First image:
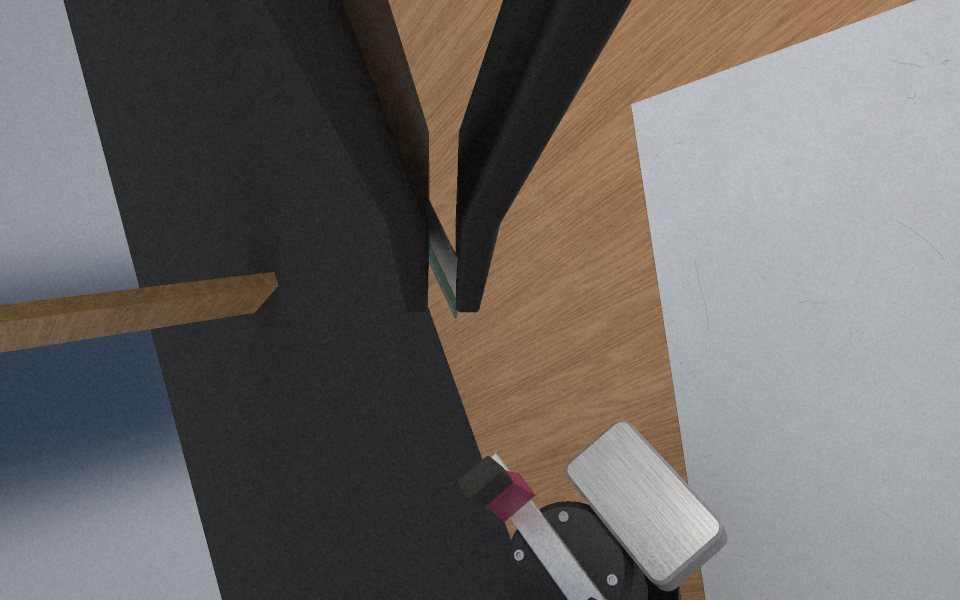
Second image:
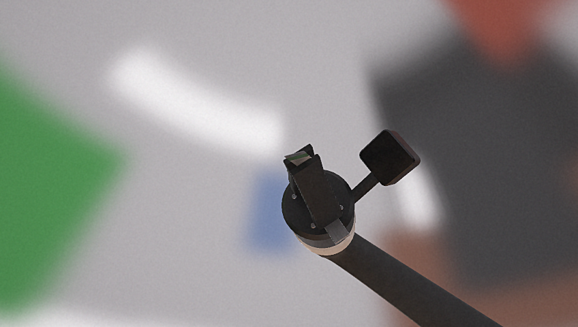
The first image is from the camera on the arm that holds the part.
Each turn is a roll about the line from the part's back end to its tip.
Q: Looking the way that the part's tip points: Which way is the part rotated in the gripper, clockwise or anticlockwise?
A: Anticlockwise
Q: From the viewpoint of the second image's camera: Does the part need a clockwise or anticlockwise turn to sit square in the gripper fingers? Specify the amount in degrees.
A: 24° anticlockwise
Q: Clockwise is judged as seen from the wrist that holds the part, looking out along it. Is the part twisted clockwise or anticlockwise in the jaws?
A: Anticlockwise
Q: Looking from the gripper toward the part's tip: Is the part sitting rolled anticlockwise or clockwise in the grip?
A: Anticlockwise
